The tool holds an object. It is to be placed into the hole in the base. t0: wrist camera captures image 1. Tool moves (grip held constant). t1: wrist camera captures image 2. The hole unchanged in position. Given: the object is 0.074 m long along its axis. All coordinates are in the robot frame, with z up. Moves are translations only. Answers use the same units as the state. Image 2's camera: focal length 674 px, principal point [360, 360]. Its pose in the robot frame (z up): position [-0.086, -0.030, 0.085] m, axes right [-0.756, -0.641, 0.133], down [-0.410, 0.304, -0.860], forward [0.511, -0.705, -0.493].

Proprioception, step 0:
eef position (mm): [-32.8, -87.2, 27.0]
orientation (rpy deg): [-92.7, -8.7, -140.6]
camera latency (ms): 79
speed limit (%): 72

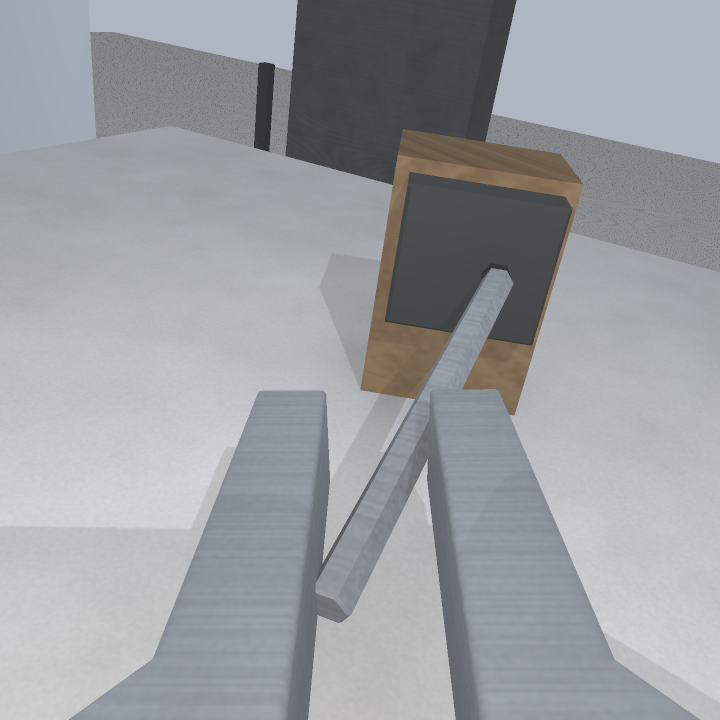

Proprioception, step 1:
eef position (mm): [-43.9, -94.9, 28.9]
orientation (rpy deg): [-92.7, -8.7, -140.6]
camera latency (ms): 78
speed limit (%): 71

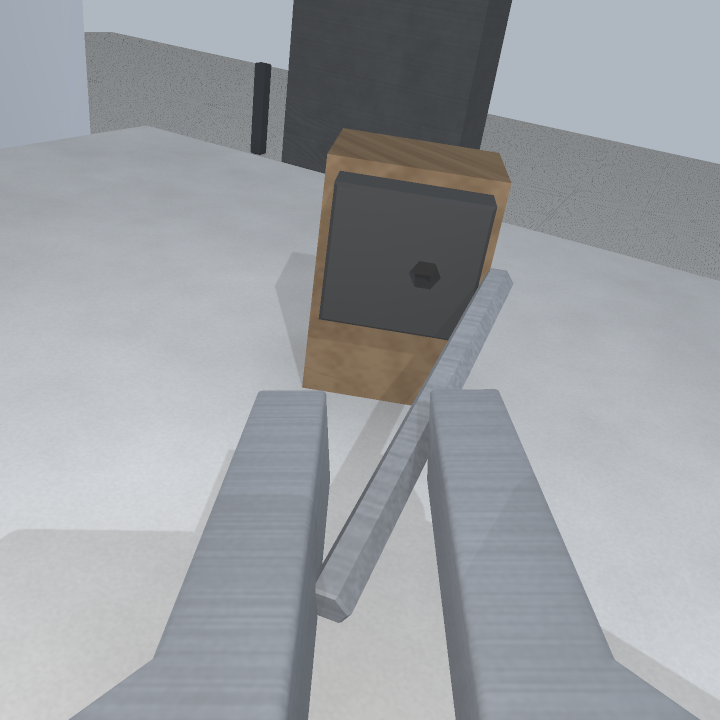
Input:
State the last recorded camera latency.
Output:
78 ms
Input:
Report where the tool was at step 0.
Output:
[-32.8, -87.2, 27.0]
